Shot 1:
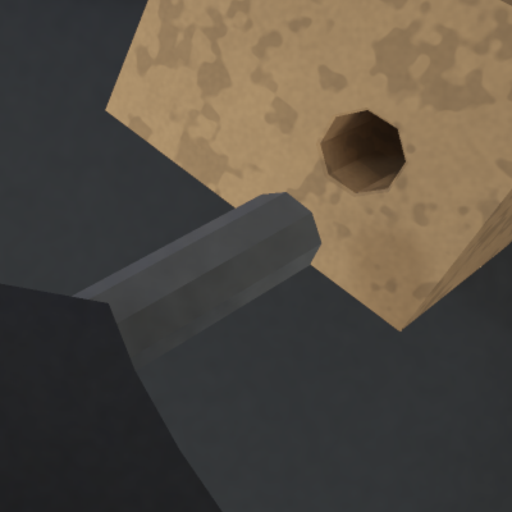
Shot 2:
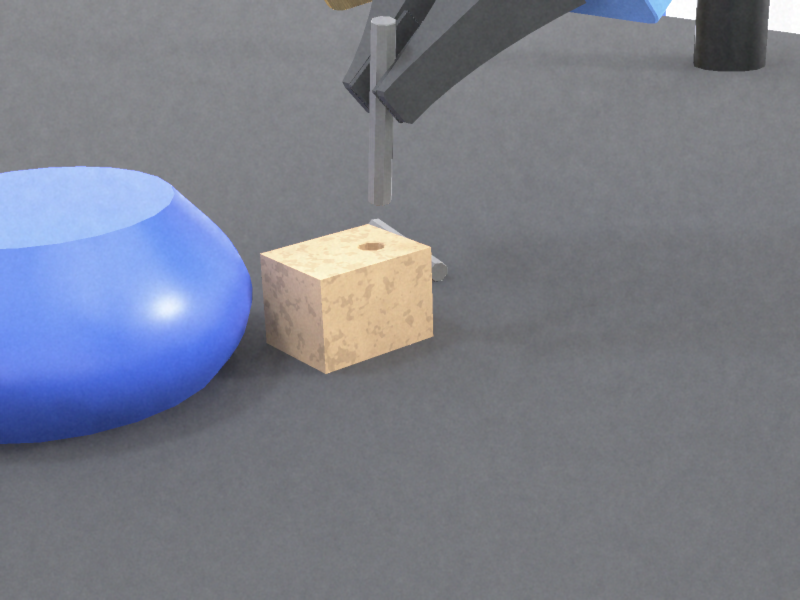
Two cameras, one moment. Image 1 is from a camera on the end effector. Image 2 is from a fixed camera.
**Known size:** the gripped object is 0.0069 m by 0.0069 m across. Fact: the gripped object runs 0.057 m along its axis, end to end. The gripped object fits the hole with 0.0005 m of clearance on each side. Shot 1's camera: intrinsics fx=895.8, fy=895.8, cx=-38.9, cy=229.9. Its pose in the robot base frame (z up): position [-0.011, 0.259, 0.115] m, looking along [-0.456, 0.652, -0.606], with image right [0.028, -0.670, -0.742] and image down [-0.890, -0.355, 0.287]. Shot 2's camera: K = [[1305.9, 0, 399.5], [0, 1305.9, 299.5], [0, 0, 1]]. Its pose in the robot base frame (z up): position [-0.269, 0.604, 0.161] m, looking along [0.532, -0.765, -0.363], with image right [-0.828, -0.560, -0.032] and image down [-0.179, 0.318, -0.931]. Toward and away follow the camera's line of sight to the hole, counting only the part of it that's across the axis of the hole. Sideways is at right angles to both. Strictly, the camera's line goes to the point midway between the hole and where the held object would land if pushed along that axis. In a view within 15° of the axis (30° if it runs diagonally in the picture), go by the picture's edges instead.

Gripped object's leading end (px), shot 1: [287, 228]
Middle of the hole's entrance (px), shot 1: [360, 153]
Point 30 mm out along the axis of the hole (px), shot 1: [179, 242]
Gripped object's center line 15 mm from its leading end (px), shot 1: [167, 296]
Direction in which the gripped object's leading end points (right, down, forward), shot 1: [0.82, -0.38, 0.44]
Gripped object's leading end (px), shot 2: [379, 200]
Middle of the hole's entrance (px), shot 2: [371, 246]
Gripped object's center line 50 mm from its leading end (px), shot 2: [383, 45]
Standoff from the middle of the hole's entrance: 15 mm
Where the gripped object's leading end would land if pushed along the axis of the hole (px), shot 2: [381, 246]
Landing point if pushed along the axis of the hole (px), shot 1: [365, 185]

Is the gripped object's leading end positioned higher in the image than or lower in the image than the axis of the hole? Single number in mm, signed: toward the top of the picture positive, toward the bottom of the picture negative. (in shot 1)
-3

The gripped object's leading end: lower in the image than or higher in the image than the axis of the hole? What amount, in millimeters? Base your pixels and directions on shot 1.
Lower, 3 mm

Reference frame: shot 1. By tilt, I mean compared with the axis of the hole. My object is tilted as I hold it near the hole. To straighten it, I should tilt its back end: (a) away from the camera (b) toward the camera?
b

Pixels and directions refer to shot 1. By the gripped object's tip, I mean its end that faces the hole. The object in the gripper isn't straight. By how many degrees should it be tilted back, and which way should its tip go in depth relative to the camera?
11.5°, tip away from the camera

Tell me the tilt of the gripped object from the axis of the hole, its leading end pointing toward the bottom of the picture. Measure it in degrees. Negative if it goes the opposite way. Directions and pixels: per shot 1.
-1.1
